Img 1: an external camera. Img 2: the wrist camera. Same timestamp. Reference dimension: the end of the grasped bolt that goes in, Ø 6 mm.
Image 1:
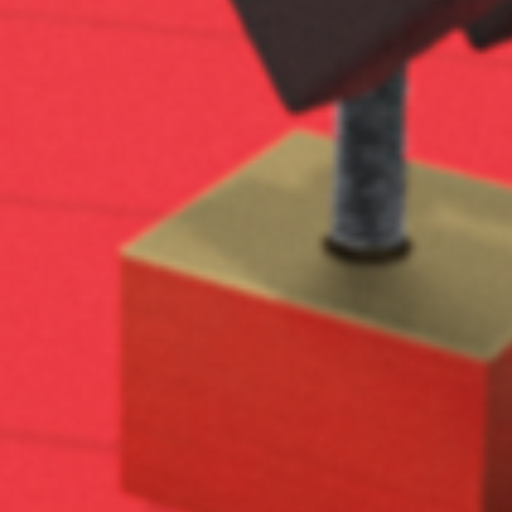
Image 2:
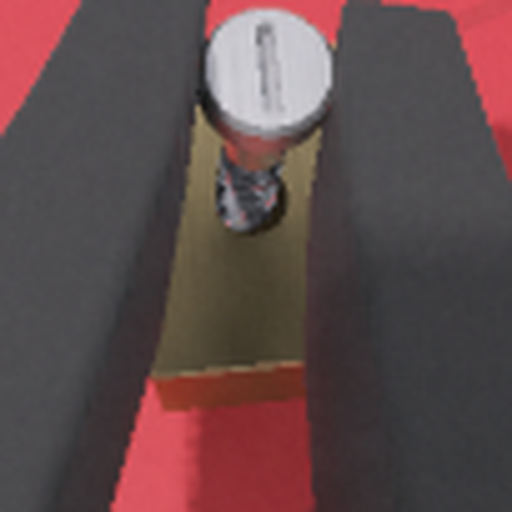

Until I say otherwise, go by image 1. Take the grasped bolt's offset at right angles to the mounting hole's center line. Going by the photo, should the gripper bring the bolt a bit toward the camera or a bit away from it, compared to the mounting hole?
A bit away from the camera, 1.1 mm.
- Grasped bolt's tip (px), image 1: (368, 235)
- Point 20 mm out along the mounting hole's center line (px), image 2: (252, 139)
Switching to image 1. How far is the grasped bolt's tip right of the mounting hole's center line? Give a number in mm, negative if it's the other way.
0.1
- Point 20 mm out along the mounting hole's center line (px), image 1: (374, 13)
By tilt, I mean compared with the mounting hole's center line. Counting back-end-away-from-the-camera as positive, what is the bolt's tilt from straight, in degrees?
5 degrees
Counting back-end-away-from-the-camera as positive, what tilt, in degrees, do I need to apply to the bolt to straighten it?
-5 degrees
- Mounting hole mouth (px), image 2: (252, 199)
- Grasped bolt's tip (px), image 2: (243, 202)
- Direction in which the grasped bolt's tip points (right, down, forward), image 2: [-0.08, 0.46, 0.88]
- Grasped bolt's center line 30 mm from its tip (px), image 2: (264, 89)
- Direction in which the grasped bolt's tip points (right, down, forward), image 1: [0.01, 0.94, 0.33]
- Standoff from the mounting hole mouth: 1.4 mm
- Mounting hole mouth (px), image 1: (367, 245)
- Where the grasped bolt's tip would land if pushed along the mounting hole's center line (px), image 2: (243, 205)
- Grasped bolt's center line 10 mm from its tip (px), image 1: (371, 116)
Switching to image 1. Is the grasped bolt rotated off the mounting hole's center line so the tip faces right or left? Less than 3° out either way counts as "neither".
neither
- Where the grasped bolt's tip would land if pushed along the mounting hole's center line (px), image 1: (367, 251)
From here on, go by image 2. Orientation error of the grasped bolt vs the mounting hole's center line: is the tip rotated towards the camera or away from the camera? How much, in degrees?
Towards, 3°
